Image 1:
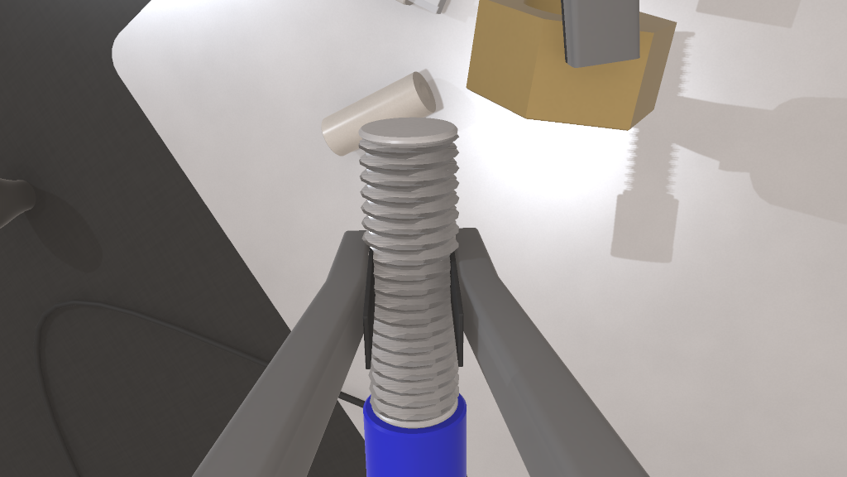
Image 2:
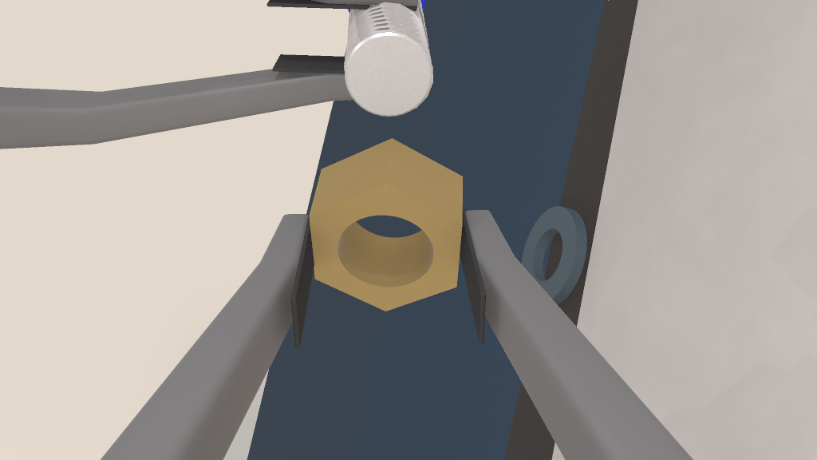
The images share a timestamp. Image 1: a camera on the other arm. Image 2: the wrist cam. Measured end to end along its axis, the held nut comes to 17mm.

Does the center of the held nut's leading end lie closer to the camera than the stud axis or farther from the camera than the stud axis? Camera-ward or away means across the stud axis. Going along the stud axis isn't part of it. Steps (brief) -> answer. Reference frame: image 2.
Image 2: leading end at (391, 204), stud at (388, 76)
Image 1: leading end at (560, 100), stud at (408, 126)
Let g be the gap along the axis, d the offset away from image 2's camera, and s the offset to the right in image 2
s ≈ -0.4 mm
In image 2 it looks 29.2 mm out along the axis: 0.35 g + 0.94 d = 29.2
In image 1 it looks 4.4 mm out along the axis: 0.98 g + 0.01 d + 0.21 s = 4.4
Solving: g = 4.3 mm, d = 29.5 mm
=> farther
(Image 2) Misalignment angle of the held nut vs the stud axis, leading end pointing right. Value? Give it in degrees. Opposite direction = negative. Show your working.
Leading end at (391, 204)
10 mm back along its center line: (388, 231)
If it were straight, that would be at (392, 226)
The difference has a component of 4.5 px left
At about 4.47 px/mm, that's 4.5 / 4.47 = 1.0 mm
Its back end leans asin(1.0 / 10) = 6° that way, so its leading end points right
=> 6
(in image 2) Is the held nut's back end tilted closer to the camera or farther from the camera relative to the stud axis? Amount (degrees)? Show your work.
Leading end at (391, 204)
10 mm back along its center line: (388, 231)
If it were straight, that would be at (392, 226)
The difference has a component of 5.0 px farther from the camera
At about 3.78 px/mm, that's 5.0 / 3.78 = 1.3 mm
Its back end leans asin(1.3 / 10) = 7° that way, so its leading end points closer to the camera
=> 7 deg farther
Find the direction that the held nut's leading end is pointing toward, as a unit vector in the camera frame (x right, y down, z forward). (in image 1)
[-0.12, 0.89, 0.43]
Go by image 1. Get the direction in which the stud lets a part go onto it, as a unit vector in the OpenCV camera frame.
[0.02, 0.94, 0.35]
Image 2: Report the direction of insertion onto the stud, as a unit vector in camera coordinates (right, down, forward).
[-0.04, -0.54, 0.84]
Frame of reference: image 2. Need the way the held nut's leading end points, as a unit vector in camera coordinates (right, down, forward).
[0.06, -0.65, 0.76]
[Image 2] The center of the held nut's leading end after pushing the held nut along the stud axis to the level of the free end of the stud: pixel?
(391, 194)
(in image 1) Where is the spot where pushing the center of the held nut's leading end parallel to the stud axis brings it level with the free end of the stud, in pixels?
(559, 122)
